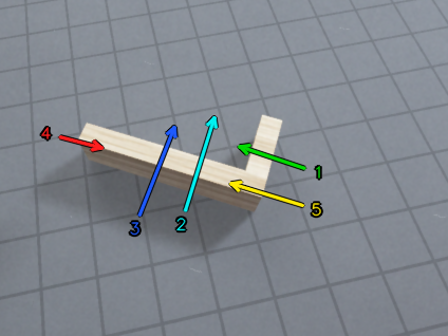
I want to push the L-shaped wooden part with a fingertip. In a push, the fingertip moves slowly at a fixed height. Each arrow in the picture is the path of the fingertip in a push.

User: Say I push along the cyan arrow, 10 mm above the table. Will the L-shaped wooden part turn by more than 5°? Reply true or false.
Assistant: true
